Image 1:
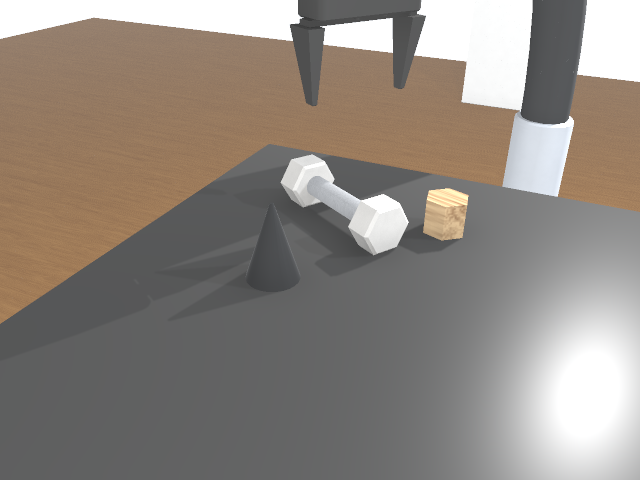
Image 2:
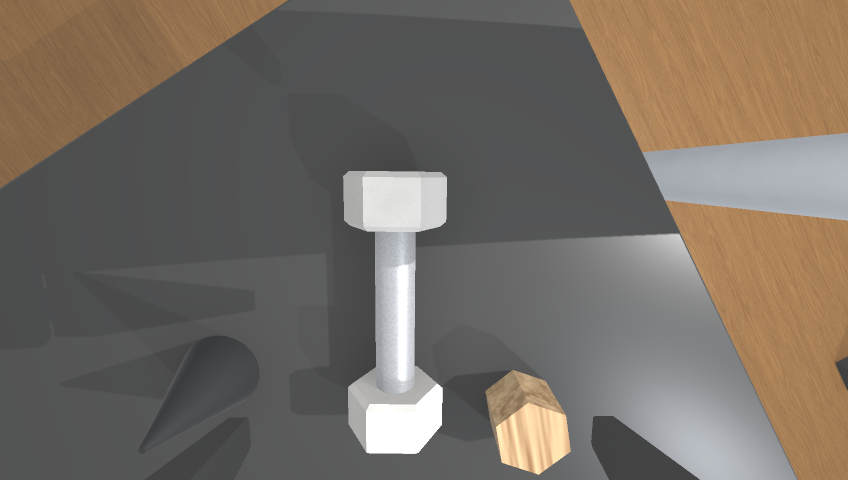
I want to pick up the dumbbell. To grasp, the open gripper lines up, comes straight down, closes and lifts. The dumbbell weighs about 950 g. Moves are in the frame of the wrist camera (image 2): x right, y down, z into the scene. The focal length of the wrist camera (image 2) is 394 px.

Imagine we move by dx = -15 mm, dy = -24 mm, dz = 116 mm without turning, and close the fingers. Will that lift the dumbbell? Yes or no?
Yes
